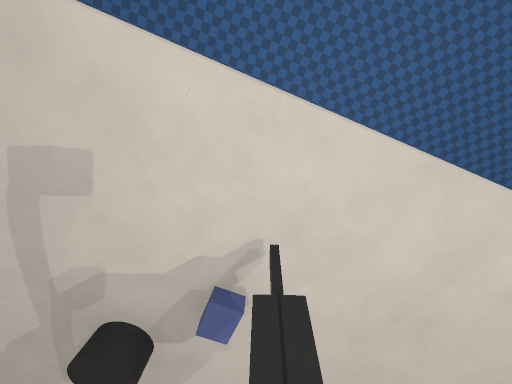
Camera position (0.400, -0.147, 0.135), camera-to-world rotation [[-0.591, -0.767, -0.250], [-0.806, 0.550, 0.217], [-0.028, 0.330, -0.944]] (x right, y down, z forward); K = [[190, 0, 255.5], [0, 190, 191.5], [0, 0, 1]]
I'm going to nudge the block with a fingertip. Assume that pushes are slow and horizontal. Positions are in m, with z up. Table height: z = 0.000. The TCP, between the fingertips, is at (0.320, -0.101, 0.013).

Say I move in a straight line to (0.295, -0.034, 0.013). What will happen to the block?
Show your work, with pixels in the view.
The push goes from (273, 252) to (227, 308).
In the view, it goes mostly down.
The center of mass is at (220, 315). Projected to the push's height, it's at (219, 319).
The push's line passes through the center of mass.
Pushing down, through the center of mass, slides it with almost no turn.
Answer: It slides along with almost no turn.
